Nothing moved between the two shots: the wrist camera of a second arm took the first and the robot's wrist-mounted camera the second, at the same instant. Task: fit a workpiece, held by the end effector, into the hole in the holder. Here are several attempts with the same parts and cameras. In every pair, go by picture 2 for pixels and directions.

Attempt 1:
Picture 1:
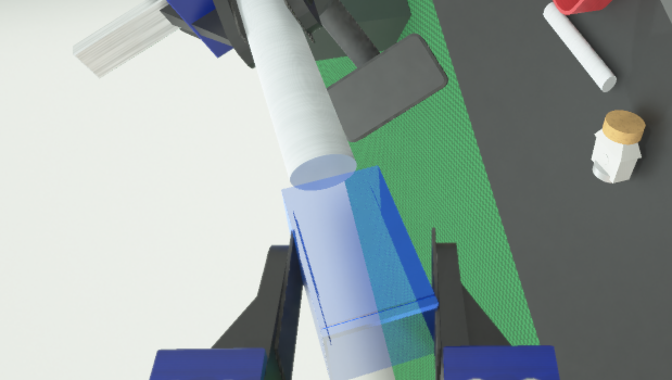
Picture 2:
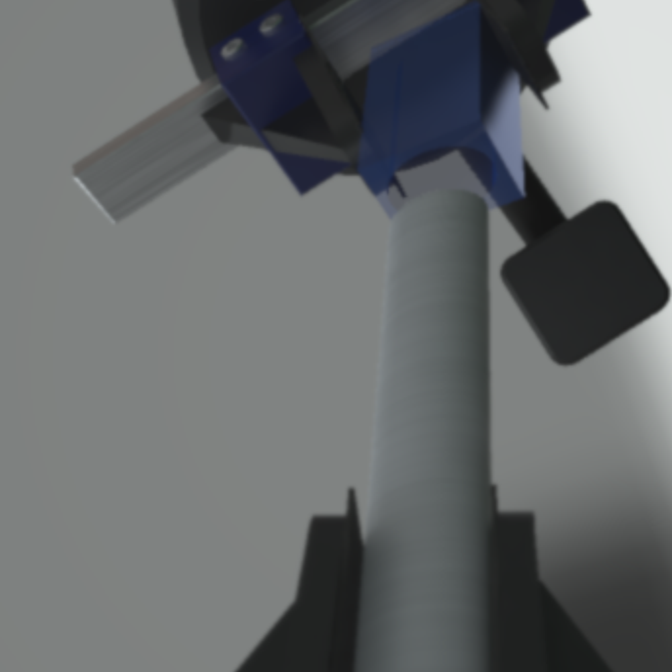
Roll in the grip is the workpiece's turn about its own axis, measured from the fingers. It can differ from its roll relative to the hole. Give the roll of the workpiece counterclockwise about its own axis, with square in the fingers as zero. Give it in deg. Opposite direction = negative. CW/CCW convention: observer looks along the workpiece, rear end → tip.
24

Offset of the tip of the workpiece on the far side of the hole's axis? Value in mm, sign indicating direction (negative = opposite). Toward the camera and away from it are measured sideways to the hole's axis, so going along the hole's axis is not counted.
-1

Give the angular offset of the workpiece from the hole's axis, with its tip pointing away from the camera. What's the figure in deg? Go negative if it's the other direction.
0

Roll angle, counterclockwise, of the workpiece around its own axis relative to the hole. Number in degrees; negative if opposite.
0
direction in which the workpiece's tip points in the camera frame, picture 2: [0.02, -0.70, 0.72]
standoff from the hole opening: 10 mm

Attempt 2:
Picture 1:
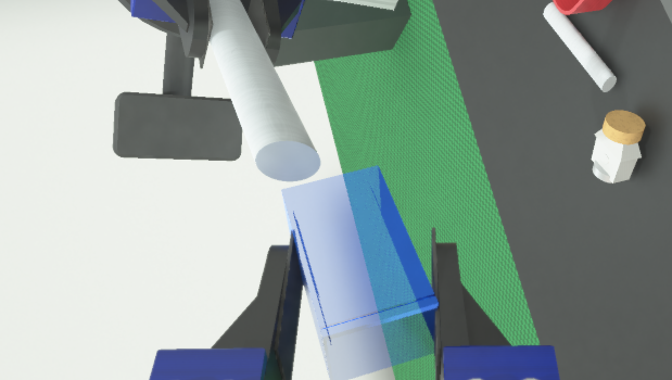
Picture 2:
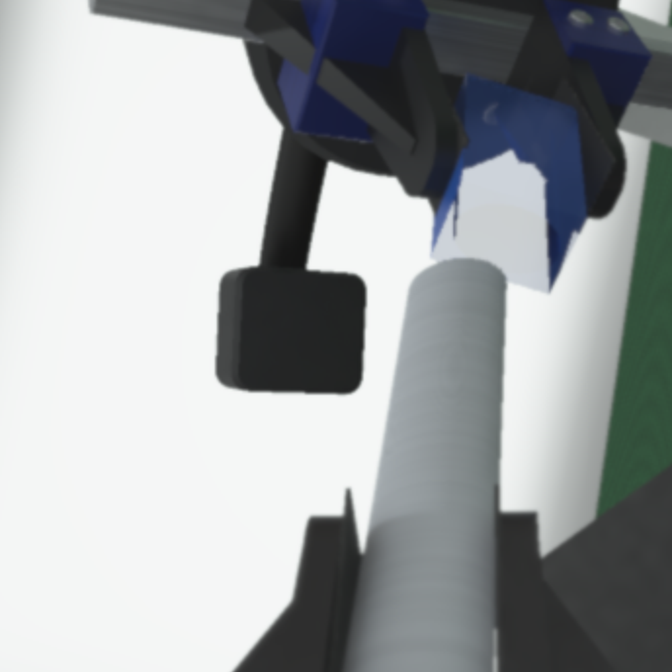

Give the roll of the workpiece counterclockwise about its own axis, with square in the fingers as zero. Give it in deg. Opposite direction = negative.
12

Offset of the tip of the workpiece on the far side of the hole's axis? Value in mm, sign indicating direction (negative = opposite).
1

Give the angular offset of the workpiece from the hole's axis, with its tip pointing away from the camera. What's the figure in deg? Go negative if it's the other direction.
7

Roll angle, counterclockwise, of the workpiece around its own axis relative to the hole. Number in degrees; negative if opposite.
34
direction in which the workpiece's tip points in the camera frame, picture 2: [0.06, -0.53, 0.84]
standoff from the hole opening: 12 mm

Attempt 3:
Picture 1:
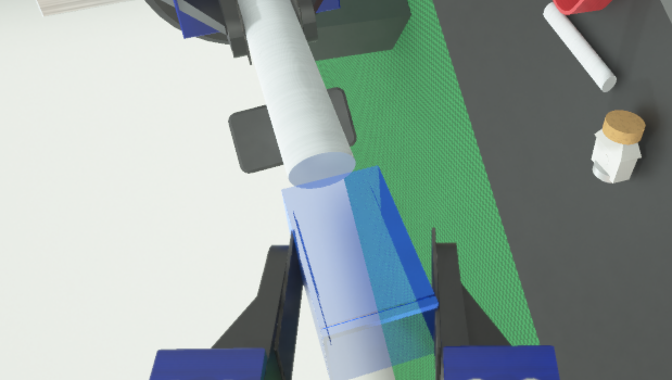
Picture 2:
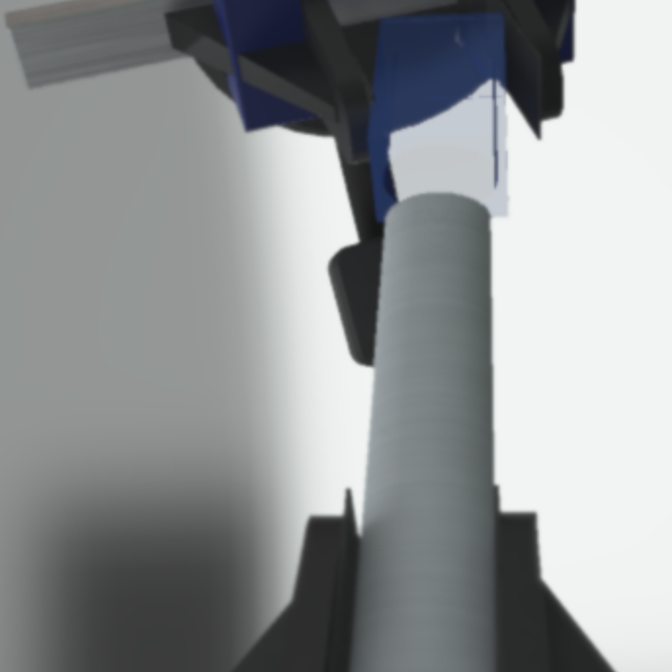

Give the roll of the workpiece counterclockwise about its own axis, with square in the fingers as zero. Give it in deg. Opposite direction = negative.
0

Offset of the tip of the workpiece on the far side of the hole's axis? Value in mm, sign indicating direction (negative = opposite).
0

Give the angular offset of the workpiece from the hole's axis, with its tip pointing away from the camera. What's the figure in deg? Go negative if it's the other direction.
0

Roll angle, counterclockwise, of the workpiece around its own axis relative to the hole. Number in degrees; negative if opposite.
0
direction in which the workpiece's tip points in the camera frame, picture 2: [0.02, -0.70, 0.72]
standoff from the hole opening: 10 mm
